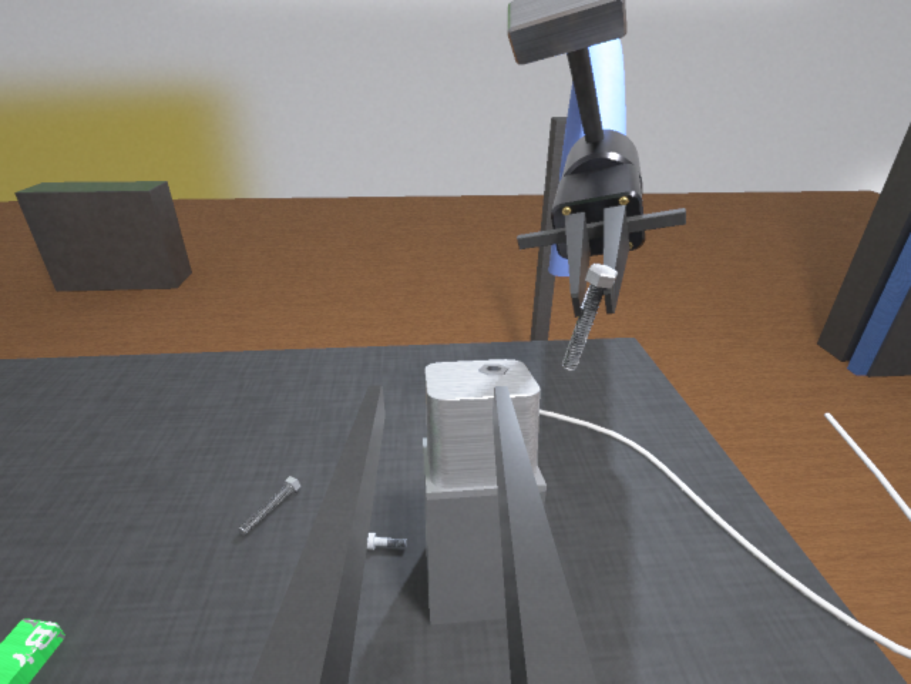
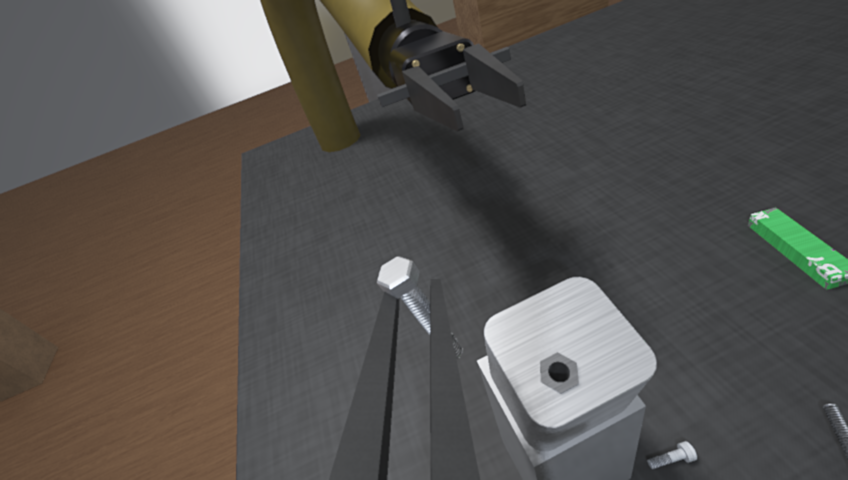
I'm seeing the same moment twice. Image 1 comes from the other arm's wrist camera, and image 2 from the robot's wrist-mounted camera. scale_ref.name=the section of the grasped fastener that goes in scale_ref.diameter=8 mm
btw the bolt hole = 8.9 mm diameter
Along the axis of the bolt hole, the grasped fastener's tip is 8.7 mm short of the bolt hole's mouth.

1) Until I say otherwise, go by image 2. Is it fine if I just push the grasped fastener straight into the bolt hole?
No. Swing the grasped fastener's tail end 15° to the right and 9° nearer to the camera, pivoting on its tip. Move the grasped fastener 42.9 mm to the right and 5.3 mm nearer to the camera. Then guide it straight in.
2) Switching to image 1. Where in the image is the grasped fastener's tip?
(568, 366)
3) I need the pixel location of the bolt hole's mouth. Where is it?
(493, 368)
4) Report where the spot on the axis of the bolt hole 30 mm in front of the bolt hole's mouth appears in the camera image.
(494, 317)
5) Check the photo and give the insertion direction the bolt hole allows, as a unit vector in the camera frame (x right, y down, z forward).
[0.01, 0.95, 0.31]
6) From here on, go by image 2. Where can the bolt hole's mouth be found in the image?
(559, 372)
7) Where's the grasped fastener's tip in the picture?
(454, 352)
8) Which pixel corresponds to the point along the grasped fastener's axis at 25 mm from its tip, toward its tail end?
(430, 320)
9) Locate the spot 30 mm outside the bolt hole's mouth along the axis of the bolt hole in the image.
(566, 343)
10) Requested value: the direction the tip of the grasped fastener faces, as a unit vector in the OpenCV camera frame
[0.41, 0.66, 0.63]
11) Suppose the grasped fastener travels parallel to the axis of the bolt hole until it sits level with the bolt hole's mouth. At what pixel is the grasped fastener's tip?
(456, 359)
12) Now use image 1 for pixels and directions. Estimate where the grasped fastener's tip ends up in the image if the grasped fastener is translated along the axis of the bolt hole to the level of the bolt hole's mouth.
(567, 381)
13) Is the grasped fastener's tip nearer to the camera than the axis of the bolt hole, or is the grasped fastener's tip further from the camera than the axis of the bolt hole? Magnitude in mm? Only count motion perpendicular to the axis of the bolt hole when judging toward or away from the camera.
14.9 mm nearer
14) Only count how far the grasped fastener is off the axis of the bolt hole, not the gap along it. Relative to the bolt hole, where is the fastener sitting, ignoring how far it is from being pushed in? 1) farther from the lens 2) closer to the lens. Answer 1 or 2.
2
